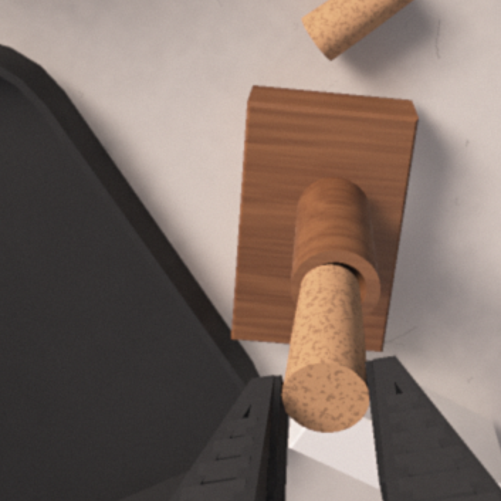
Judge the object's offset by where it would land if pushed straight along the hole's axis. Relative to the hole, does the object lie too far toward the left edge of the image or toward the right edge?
It lies too far toward the left edge.
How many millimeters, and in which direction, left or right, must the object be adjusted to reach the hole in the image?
1.2 mm, right
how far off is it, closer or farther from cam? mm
closer, 8.6 mm
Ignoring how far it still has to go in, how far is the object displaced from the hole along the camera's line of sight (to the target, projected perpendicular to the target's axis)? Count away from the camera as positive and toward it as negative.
-8.6 mm
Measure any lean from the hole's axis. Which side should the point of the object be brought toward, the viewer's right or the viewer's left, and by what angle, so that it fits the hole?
The viewer's left, 2°
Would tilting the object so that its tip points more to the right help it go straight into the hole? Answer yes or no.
no
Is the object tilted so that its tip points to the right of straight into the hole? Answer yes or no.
yes
